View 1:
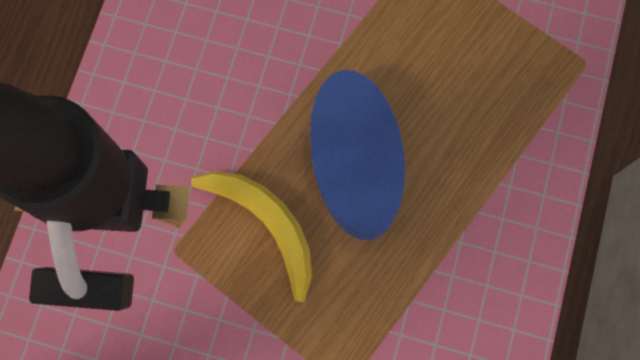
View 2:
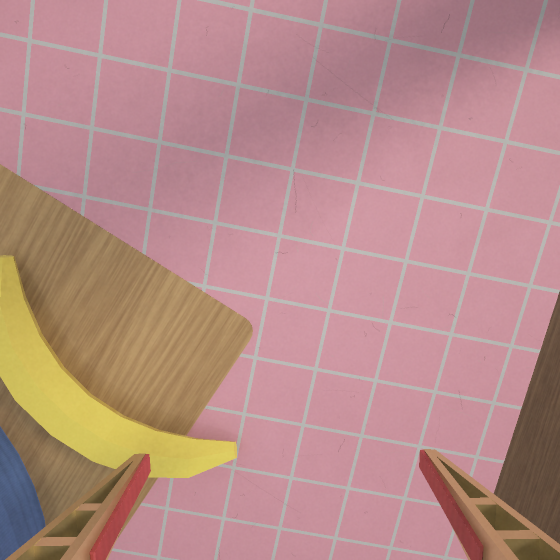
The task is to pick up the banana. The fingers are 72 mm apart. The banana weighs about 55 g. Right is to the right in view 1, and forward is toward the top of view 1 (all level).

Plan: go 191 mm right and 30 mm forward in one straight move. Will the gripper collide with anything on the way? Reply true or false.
false
